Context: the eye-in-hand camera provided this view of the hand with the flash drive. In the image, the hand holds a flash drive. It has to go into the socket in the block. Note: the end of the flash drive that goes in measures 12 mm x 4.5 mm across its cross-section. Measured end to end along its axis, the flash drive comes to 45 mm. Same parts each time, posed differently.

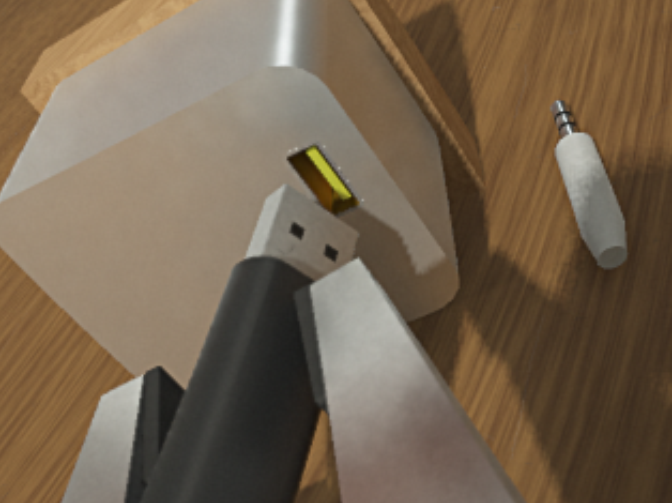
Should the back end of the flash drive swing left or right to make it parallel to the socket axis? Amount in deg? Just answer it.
right, 10°

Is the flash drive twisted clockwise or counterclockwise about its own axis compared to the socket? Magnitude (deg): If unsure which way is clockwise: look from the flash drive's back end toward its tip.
counterclockwise, 20°

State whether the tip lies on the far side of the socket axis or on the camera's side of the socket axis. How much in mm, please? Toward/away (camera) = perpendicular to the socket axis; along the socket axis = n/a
camera's side, 2.1 mm
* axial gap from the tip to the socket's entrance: 9.4 mm

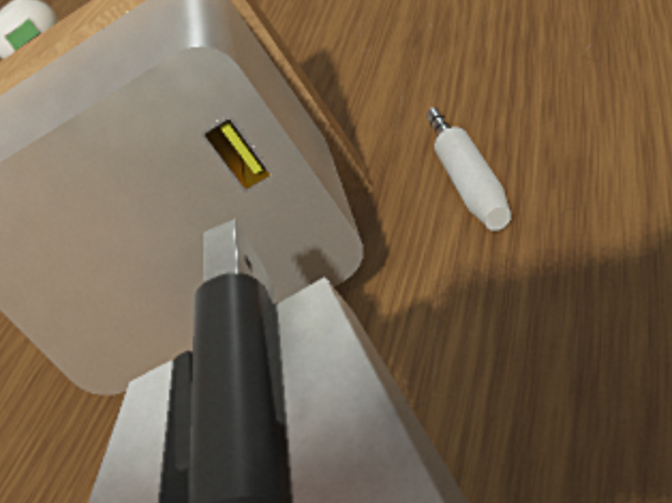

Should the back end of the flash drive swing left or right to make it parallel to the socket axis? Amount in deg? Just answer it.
right, 2°

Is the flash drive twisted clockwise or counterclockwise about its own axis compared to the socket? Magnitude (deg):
clockwise, 7°

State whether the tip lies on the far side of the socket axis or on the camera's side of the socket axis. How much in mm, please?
far side, 2.2 mm
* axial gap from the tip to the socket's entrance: 23.8 mm
